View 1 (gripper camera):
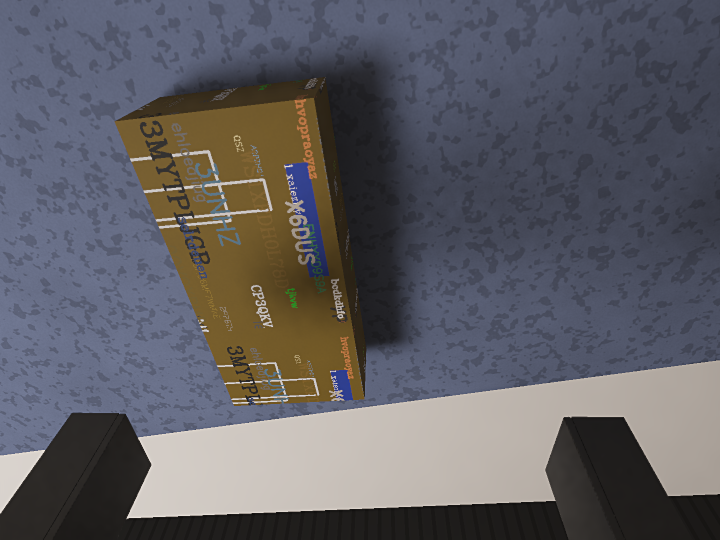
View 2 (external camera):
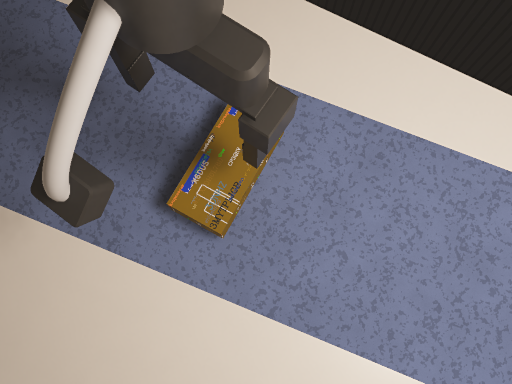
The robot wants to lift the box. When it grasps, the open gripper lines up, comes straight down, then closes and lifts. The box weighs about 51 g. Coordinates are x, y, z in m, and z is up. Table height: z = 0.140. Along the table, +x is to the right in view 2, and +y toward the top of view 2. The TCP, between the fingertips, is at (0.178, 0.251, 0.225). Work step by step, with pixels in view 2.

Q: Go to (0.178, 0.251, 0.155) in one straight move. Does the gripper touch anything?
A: Path of the gripper's tip: (198, 115) to (206, 143)
Height above the table: 0.085 m to 0.015 m
After 0.057 m, a finger hits the box at (250, 169).
Answer: Yes
